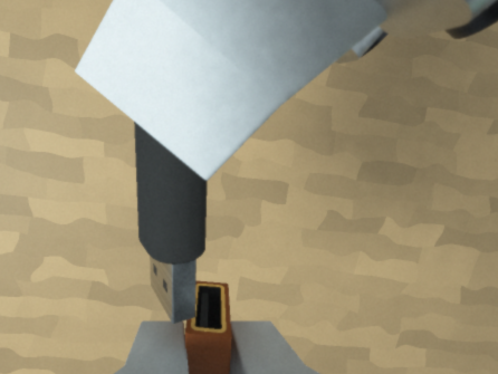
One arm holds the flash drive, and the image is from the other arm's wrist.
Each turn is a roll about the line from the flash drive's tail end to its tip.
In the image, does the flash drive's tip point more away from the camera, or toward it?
Away

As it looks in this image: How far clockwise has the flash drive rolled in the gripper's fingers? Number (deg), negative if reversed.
-30.7
